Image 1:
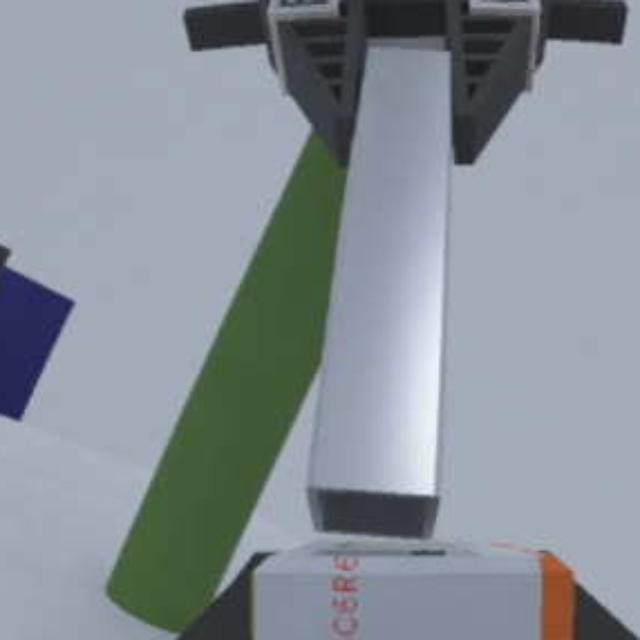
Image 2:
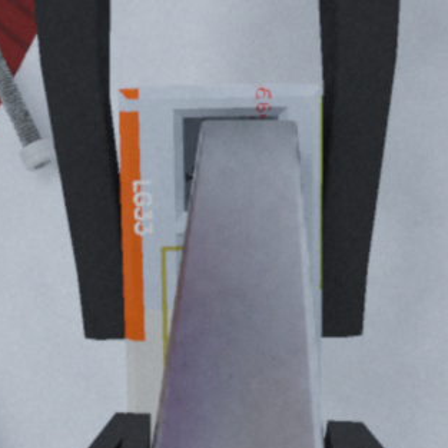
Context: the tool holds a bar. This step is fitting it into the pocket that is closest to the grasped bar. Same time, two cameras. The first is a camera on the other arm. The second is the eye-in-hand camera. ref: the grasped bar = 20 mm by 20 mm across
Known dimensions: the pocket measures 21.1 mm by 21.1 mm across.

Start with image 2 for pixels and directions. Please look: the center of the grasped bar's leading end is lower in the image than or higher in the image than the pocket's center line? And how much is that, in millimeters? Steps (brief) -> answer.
Leading end at (248,163), pocket at (231,165)
Gap along the axis ≈ 5.8 mm
Pushed straight in, it lands at (247,160)
Its miss has a component of 4.7 px toward the top of the picture
Scale that way ≈ 4.53 px/mm
Offset = 4.7 / 4.53 = 1.0 mm
So: Higher, 1.0 mm

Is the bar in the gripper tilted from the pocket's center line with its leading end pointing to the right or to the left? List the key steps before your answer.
Leading end at (248,163)
50 mm back along its center line: (244,304)
If it were straight, that would be at (267,199)
The difference has a component of 20.1 px to the left
At about 6.37 px/mm, that's 20.1 / 6.37 = 3.2 mm
Its back end leans asin(3.2 / 50) = 4° that way, so its leading end points to the right
So: Right

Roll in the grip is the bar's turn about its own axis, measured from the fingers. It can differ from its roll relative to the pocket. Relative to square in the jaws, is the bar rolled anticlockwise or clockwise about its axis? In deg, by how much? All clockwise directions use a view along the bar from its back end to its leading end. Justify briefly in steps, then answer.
Across its leading end, its midline runs from (201,163) to (296,163)
Square in the fingers, that would run from (201,160) to (296,166)
So it's rolled about 3° anticlockwise
So: Anticlockwise, 3°

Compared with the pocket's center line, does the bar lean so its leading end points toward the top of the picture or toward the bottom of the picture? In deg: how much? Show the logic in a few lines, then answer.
Leading end at (248,163)
50 mm back along its center line: (244,304)
If it were straight, that would be at (267,199)
The difference has a component of 110.1 px toward the bottom of the picture
At about 6.22 px/mm, that's 110.1 / 6.22 = 17.7 mm
Its back end leans asin(17.7 / 50) = 21° that way, so its leading end points toward the top of the picture
So: Up, 21°
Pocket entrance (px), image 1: (395,552)
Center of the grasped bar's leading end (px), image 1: (372,515)
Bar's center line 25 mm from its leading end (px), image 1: (383,379)
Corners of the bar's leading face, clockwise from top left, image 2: (200,120), (297,120), (295,204), (203,203)
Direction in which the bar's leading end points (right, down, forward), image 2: [0.09, -0.49, 0.87]
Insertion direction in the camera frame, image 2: [0.03, -0.15, 0.99]
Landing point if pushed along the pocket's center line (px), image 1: (372,552)

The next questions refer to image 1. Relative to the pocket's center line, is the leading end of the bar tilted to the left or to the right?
Left

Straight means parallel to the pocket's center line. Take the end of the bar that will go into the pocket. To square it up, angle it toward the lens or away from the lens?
Away from the lens

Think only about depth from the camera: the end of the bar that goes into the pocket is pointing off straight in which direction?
Toward the camera

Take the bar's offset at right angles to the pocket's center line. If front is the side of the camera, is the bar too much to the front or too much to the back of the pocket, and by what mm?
Too much to the front, 1.0 mm.
